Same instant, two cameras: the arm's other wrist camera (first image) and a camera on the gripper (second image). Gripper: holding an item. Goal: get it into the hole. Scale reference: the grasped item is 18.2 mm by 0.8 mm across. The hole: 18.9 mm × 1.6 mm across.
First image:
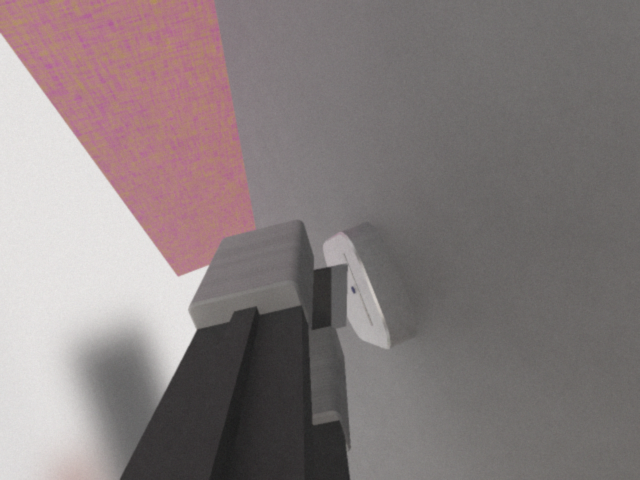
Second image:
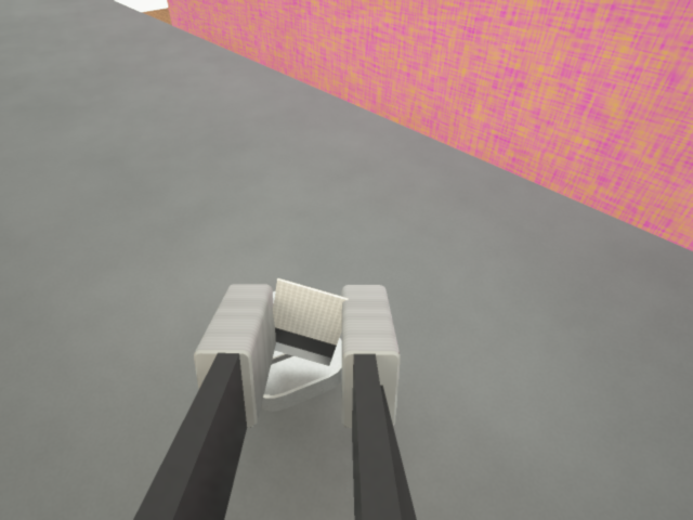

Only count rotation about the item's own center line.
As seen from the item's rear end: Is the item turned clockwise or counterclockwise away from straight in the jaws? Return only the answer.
clockwise

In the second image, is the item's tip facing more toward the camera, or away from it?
away

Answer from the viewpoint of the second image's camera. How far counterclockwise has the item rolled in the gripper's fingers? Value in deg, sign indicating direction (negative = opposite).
-11
